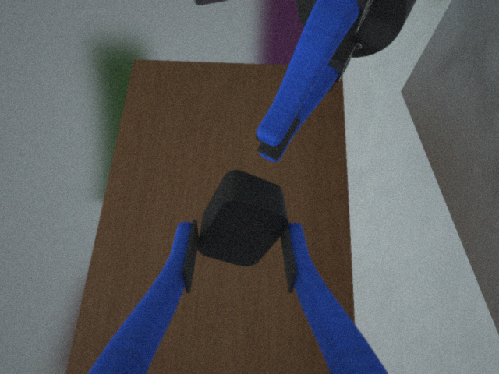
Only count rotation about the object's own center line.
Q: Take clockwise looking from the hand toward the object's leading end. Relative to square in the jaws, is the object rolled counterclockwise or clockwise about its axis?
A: clockwise
